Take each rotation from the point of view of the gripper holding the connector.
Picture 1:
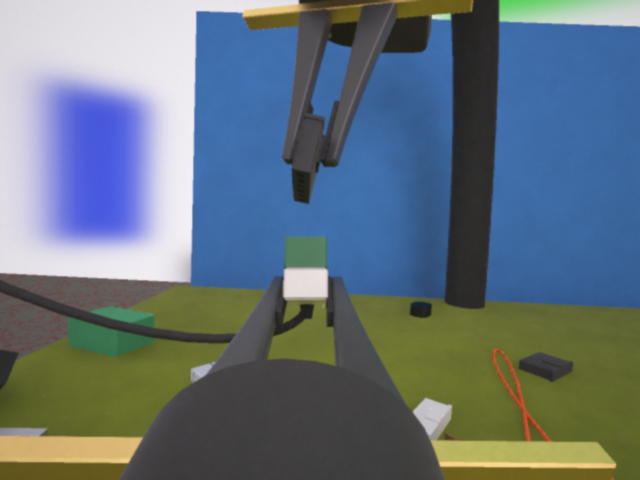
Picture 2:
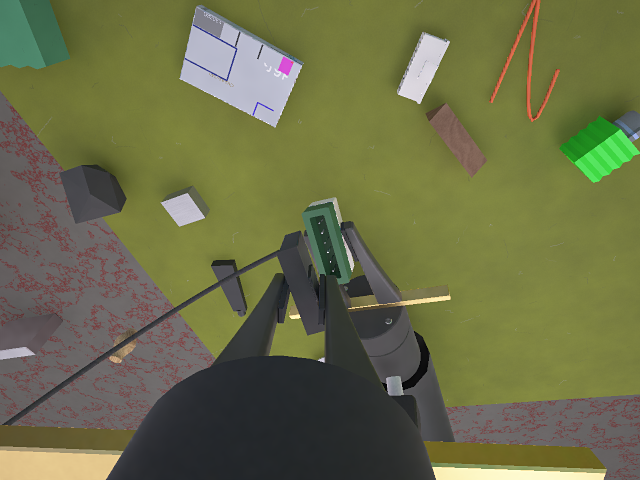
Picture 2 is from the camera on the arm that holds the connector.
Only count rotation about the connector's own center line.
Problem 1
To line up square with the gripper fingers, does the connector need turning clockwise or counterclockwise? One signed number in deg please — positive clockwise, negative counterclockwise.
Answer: 20
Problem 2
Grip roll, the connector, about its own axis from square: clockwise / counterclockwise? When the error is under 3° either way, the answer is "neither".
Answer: Counterclockwise
